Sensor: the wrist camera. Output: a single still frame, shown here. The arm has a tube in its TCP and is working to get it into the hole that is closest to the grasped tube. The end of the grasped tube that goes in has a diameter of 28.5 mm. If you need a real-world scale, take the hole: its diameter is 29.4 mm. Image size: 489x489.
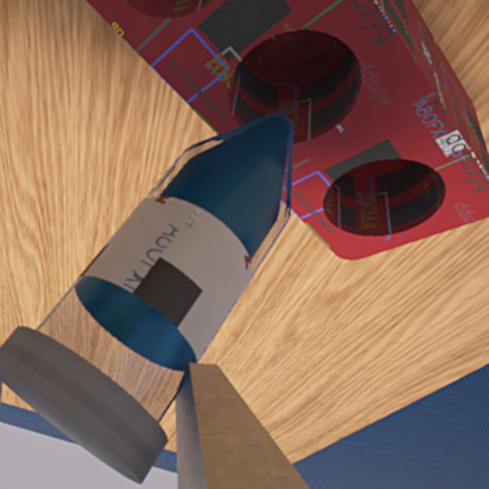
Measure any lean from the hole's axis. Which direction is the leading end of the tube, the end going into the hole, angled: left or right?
right
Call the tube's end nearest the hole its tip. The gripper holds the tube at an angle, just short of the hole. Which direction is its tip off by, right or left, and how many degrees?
Right, 22 degrees
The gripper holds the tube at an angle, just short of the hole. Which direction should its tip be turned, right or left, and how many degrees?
Left, 22 degrees
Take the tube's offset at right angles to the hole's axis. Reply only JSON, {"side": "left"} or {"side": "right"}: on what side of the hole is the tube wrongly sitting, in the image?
{"side": "left"}
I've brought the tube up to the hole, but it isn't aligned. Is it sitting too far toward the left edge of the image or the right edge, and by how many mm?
The left edge, 2.2 mm
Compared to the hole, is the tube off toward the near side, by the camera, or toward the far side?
Toward the far side, 6.5 mm.
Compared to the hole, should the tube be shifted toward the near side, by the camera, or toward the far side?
Toward the near side, 6.5 mm.
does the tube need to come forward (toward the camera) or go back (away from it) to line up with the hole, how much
forward, 6.5 mm
